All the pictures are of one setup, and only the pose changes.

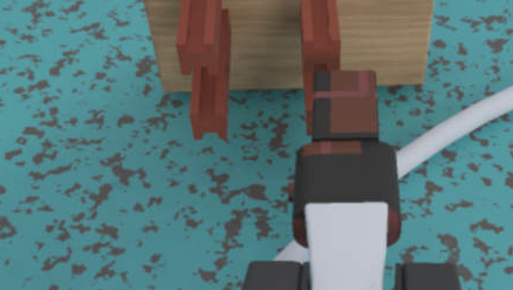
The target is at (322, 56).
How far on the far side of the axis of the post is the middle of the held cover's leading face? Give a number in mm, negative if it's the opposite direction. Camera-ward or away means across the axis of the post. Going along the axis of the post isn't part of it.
0.6
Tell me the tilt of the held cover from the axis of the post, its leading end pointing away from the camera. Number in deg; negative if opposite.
2
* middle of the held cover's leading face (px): (345, 94)
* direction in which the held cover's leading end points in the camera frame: [0.00, -0.76, 0.64]
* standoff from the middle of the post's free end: 11.7 mm

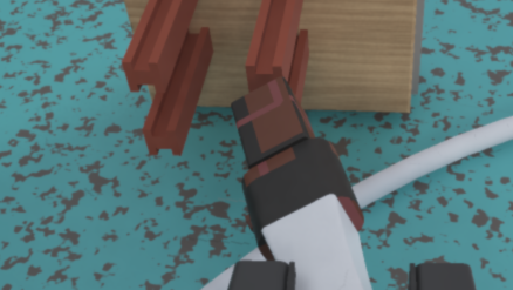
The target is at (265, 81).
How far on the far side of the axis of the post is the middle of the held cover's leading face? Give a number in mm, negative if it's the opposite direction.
-0.6
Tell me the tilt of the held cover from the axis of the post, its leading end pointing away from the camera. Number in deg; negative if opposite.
9
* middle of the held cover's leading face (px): (269, 110)
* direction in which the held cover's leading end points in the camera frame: [-0.26, -0.70, 0.66]
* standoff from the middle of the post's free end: 8.8 mm

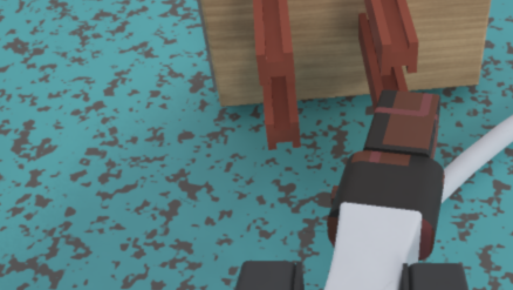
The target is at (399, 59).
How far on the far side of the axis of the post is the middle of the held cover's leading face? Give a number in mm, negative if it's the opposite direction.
4.1
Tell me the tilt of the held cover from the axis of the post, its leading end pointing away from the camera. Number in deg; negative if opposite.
11
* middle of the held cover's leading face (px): (409, 117)
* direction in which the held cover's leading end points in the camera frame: [0.20, -0.68, 0.70]
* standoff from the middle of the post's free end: 12.5 mm

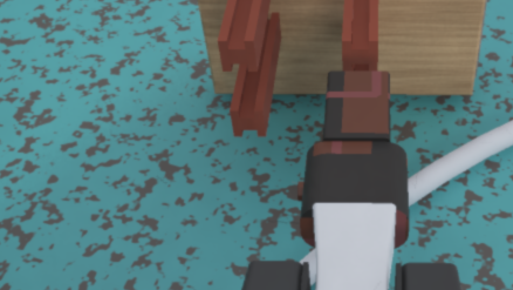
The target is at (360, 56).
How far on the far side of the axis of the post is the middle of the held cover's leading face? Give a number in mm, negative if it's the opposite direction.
0.0
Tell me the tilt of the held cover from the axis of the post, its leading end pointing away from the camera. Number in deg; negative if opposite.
0
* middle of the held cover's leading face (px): (358, 95)
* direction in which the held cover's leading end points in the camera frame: [0.04, -0.76, 0.65]
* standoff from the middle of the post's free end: 12.3 mm

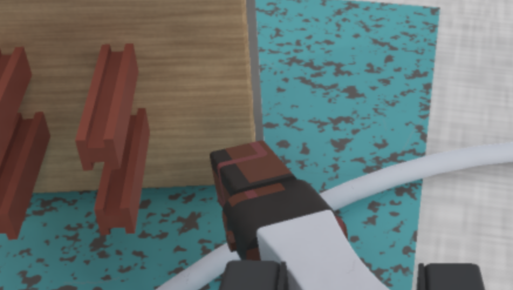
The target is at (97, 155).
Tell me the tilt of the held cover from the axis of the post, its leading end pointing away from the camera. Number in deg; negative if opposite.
17
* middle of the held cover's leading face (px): (241, 171)
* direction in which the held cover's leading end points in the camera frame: [-0.38, -0.47, 0.80]
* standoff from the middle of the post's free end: 3.7 mm

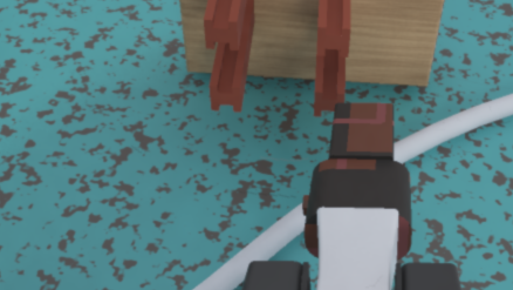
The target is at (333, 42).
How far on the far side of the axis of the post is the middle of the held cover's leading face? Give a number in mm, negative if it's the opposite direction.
0.6
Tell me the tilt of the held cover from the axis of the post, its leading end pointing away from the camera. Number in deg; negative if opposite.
10
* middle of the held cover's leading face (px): (364, 128)
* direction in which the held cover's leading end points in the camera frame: [0.05, -0.65, 0.76]
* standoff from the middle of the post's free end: 27.9 mm

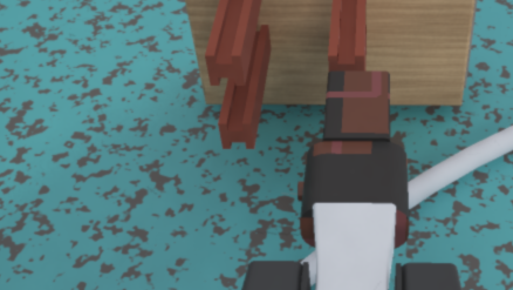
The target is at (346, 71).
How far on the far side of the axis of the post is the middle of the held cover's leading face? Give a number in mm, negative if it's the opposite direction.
-2.6
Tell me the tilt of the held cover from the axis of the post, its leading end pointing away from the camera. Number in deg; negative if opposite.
0
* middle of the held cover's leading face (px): (358, 95)
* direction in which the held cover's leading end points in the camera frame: [0.04, -0.76, 0.65]
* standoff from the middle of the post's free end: 11.0 mm

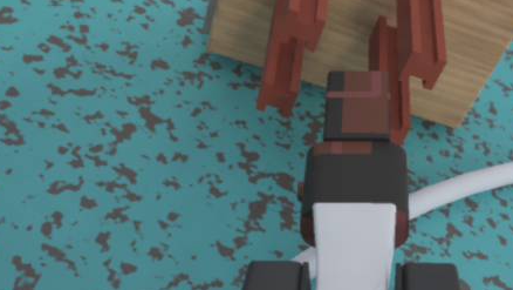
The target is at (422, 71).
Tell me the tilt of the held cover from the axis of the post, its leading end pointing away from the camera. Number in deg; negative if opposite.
0
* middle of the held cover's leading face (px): (358, 95)
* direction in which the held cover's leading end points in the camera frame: [0.04, -0.76, 0.65]
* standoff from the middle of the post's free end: 7.4 mm
